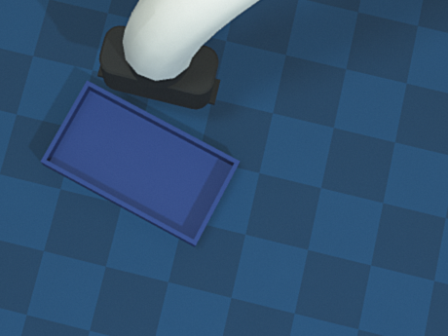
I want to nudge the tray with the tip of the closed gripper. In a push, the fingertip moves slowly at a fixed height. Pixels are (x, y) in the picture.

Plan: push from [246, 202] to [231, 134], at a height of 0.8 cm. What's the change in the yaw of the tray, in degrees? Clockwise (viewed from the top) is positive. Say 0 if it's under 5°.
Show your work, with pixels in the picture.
In the picture, it goes mostly up.
The center of mass is at [140, 164].
The push's line passes right of the center of mass.
Pushing up, right of the center of mass, turns it counterclockwise.
Answer: -23
